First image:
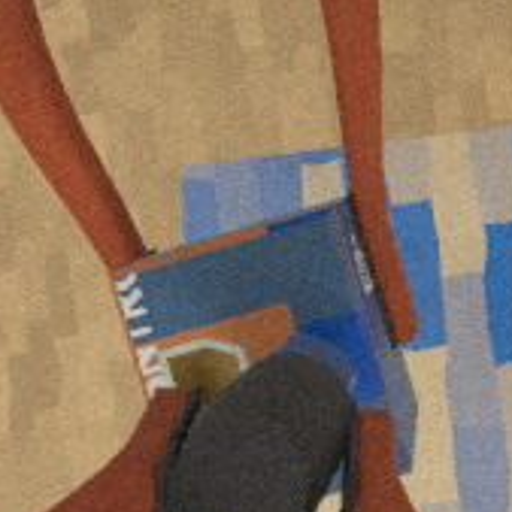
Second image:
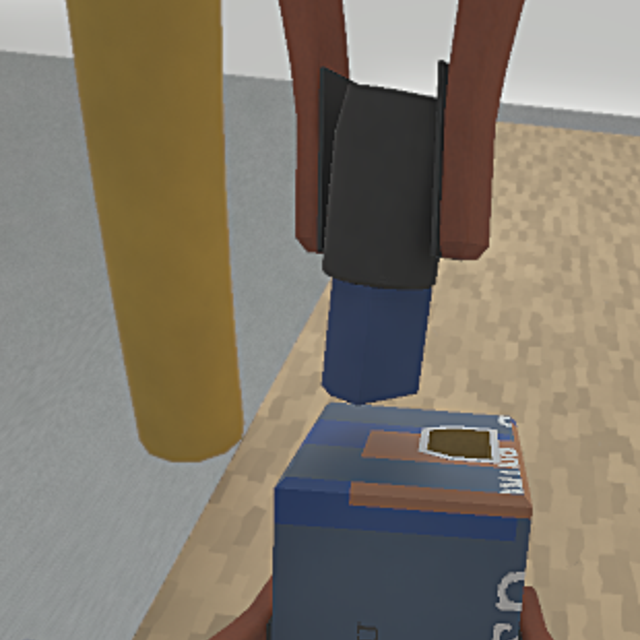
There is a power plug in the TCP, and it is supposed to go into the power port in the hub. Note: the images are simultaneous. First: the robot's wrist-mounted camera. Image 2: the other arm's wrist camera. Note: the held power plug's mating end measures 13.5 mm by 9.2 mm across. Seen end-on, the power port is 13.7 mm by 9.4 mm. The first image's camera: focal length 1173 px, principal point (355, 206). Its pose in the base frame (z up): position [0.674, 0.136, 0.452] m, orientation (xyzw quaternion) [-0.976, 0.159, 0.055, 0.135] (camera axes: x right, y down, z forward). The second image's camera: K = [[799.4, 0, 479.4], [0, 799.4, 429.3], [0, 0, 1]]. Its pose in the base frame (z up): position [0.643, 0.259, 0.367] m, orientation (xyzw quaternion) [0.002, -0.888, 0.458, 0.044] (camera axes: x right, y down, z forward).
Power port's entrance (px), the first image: (213, 397)
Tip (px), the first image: (313, 390)
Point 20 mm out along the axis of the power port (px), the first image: (180, 433)
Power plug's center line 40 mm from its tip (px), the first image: (241, 484)
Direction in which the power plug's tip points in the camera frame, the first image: [0.14, -0.07, 0.99]
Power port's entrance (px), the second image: (459, 442)
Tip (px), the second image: (365, 391)
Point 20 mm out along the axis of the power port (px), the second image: (471, 309)
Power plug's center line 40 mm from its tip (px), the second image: (399, 105)
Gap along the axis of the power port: 6 mm
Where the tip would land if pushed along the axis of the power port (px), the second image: (363, 431)
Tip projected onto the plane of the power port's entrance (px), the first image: (318, 381)
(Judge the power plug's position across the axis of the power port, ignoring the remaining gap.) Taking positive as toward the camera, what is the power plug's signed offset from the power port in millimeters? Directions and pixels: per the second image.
-2 mm
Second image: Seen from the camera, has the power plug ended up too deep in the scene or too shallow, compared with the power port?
Too deep
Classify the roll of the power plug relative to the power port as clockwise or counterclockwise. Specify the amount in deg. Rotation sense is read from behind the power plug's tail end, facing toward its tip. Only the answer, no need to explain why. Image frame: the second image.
Clockwise, 35°
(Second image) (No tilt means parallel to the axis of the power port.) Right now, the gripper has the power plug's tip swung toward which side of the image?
Left
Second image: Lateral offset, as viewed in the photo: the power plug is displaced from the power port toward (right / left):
Left
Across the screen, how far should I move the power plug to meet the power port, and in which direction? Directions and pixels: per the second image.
14 mm to the right
